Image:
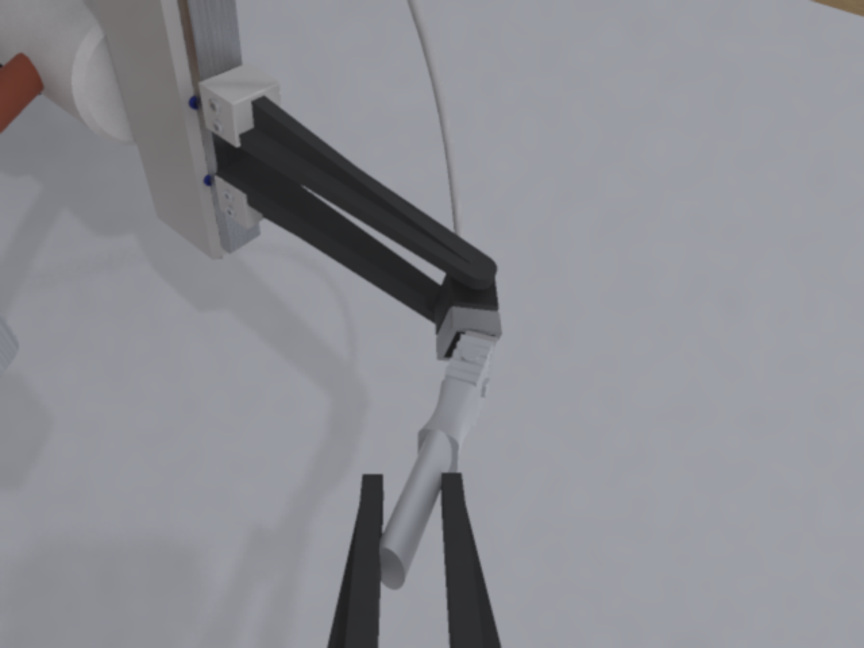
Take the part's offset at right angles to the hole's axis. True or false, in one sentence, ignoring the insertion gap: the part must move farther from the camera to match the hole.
True, it must move farther from the camera.
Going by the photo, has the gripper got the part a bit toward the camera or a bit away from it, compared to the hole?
A bit toward the camera, 3.6 mm.
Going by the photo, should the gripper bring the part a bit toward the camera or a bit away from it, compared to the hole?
A bit away from the camera, 3.6 mm.
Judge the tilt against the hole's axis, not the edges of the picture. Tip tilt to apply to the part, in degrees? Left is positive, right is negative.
+19.9°
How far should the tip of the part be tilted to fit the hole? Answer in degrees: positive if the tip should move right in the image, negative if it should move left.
-19.9°
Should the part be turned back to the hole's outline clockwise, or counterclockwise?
clockwise
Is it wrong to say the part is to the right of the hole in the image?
No
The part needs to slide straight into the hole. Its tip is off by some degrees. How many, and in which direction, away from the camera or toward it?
16.9 degrees, away from the camera.
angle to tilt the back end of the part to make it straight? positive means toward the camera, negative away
-16.9°
